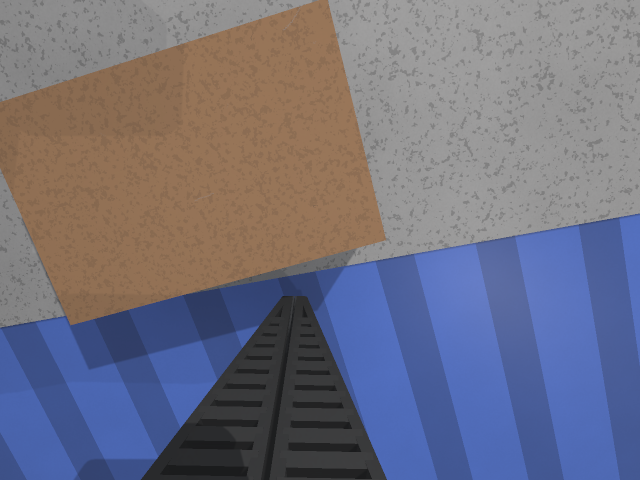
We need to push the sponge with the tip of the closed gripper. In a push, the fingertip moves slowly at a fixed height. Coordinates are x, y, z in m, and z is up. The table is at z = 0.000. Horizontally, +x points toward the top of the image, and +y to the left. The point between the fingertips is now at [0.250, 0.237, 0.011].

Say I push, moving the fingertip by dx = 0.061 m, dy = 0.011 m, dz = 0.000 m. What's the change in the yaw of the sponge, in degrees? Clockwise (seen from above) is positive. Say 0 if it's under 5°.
-31

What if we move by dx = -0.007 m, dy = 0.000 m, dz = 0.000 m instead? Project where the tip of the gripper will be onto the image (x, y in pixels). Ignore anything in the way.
[295, 328]

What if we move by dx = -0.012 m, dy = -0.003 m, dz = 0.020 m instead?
[299, 369]

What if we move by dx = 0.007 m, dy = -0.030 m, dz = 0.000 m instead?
[371, 294]
